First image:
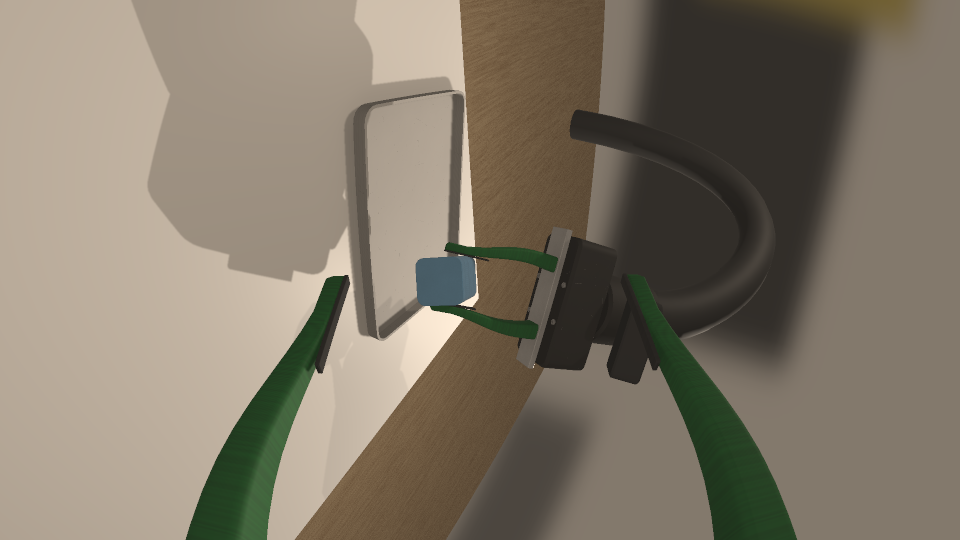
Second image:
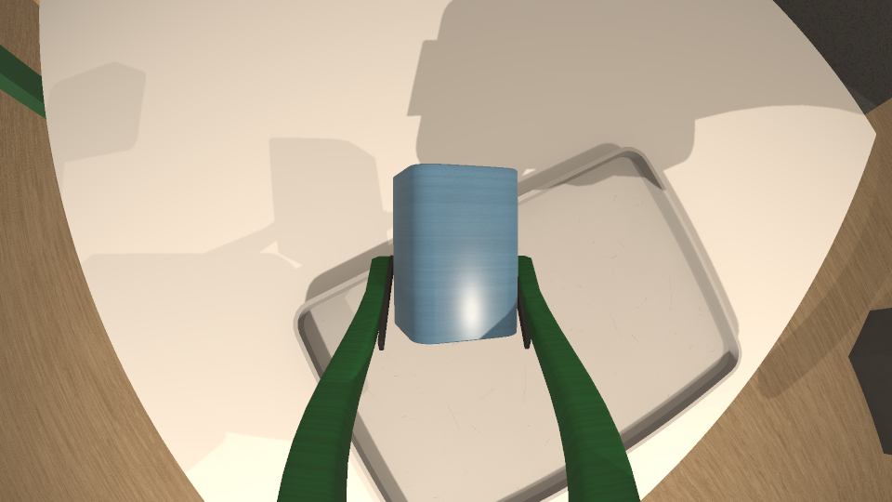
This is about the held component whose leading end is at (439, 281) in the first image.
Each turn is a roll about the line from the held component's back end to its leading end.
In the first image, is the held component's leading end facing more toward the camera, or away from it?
Toward
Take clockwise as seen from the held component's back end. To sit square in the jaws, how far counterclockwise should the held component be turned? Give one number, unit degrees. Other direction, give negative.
18
